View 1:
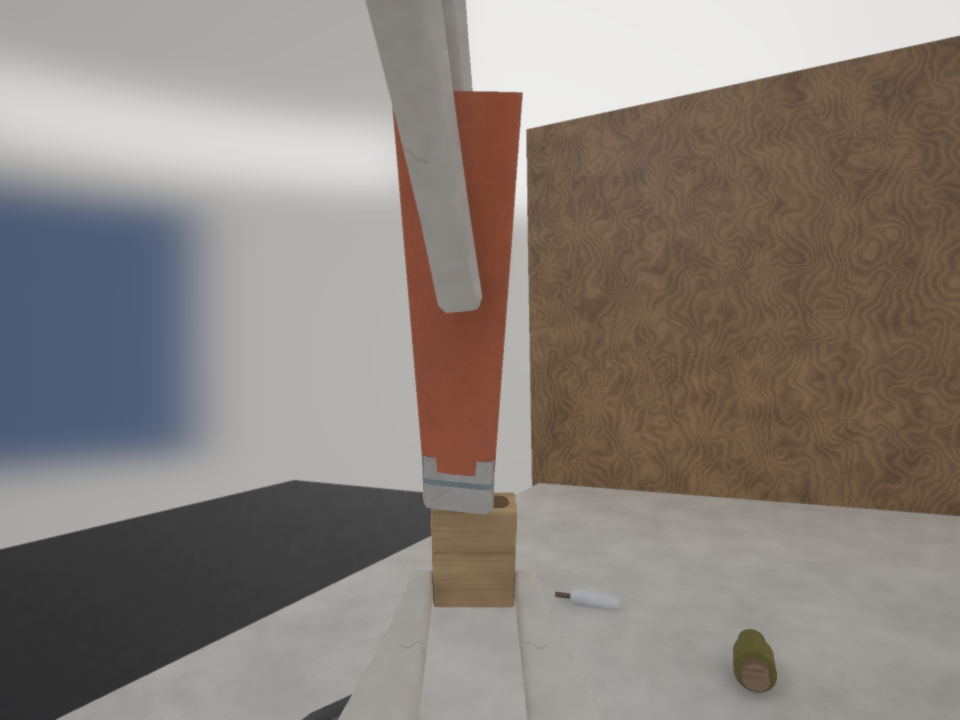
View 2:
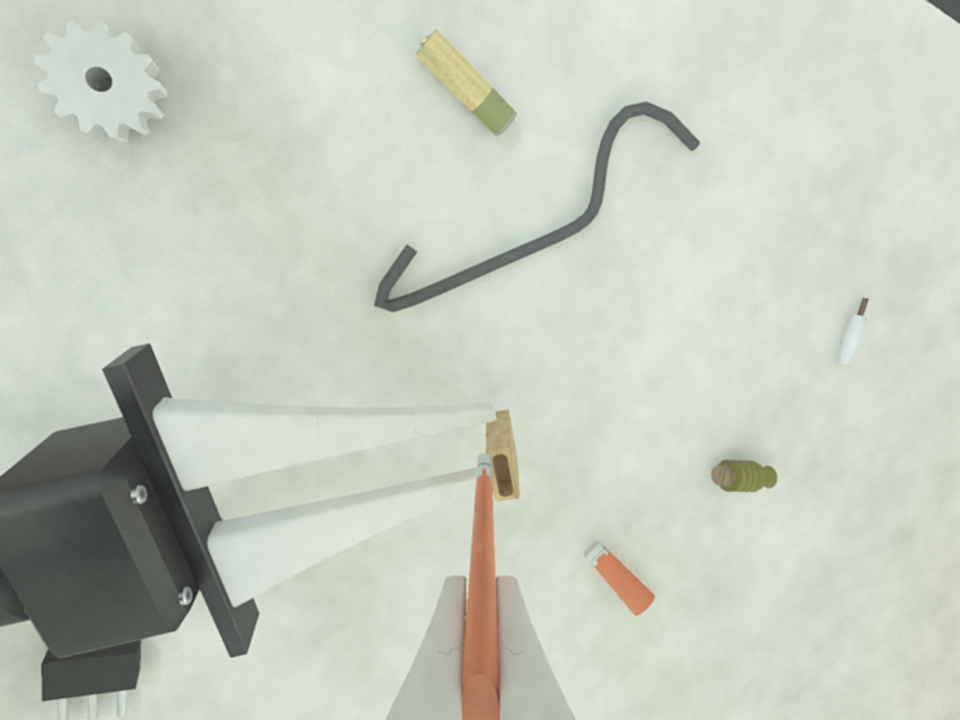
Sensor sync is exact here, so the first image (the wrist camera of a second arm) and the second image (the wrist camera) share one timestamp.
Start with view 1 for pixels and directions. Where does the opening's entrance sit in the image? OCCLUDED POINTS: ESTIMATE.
(474, 501)
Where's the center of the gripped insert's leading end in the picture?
(458, 505)
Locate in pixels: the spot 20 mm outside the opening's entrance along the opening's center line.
(474, 410)
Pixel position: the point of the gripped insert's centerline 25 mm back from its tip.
(457, 384)
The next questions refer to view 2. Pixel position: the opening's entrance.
(503, 475)
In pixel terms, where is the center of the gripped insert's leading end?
(484, 473)
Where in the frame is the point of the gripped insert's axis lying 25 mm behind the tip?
(483, 532)
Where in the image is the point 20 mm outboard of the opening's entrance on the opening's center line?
(504, 520)
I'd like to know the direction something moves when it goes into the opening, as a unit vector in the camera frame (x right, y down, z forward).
[0.02, -0.37, 0.93]
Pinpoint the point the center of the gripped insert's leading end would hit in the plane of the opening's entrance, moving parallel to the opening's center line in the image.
(484, 469)
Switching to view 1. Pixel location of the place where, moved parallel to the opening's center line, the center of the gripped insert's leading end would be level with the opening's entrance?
(458, 516)
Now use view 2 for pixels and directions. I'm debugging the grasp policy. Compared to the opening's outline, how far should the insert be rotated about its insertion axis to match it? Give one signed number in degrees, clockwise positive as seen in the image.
-10°
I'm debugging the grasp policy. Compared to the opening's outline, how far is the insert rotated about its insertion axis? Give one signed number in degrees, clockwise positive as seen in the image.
10°
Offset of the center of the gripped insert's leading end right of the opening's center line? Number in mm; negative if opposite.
-5
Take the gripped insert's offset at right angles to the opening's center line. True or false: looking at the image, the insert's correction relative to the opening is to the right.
True
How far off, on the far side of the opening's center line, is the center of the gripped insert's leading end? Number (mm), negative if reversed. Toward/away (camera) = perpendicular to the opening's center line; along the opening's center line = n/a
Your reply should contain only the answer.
-2
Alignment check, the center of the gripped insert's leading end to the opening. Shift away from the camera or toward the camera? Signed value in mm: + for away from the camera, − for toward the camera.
2
